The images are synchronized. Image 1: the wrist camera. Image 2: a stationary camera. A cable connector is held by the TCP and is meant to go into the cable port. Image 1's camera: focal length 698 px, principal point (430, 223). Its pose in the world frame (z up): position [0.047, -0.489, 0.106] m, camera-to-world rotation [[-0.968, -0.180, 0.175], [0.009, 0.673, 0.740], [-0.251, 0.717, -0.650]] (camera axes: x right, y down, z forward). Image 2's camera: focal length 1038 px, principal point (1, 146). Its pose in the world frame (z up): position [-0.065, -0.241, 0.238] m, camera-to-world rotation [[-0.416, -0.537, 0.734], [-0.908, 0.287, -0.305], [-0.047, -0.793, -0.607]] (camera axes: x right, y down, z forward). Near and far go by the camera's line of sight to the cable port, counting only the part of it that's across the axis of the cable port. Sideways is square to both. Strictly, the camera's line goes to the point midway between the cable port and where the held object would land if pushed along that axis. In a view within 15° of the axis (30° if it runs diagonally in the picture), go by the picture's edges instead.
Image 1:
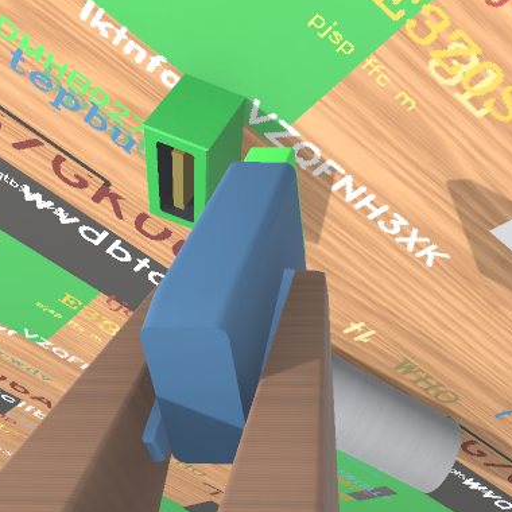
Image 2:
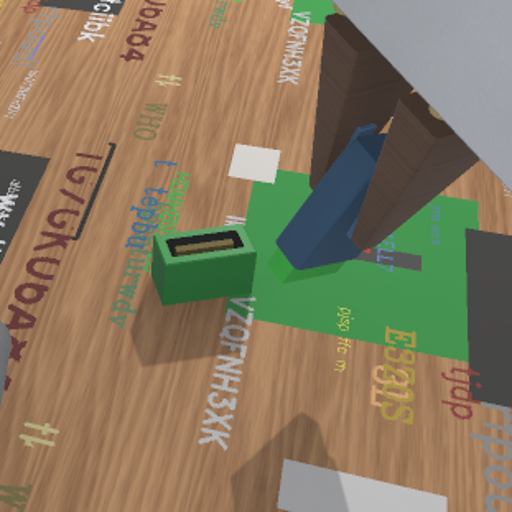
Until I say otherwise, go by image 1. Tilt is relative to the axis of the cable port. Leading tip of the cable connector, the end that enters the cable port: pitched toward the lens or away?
Away
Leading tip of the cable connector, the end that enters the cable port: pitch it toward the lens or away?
Toward the lens
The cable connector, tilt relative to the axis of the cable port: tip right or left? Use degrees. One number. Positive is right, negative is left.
-2
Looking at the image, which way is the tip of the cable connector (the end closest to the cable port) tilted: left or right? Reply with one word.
left
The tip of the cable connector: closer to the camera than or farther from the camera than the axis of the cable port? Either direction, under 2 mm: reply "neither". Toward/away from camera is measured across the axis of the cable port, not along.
Closer
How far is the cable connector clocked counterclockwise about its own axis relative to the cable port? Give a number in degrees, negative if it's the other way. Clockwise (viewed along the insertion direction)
18
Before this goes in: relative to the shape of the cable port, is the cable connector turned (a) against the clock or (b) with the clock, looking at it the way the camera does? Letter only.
a
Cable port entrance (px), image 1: (176, 184)
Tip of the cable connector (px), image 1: (279, 203)
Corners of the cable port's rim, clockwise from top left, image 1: (156, 140), (194, 155), (194, 223), (160, 210)
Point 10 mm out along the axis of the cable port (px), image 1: (152, 218)
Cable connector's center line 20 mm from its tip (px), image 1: (253, 265)
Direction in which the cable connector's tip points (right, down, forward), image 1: [0.02, -0.52, 0.86]
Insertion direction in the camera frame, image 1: [0.25, -0.72, 0.65]
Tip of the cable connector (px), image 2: (301, 267)
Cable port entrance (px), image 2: (204, 243)
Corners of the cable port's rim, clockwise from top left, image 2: (164, 239), (236, 229), (244, 247), (172, 257)
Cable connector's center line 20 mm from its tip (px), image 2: (338, 221)
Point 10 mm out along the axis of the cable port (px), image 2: (207, 218)
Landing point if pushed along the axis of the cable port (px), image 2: (297, 293)
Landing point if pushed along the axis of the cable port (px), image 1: (300, 166)
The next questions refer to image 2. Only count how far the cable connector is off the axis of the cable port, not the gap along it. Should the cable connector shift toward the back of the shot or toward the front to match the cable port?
Toward the back
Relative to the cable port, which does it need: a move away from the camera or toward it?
away
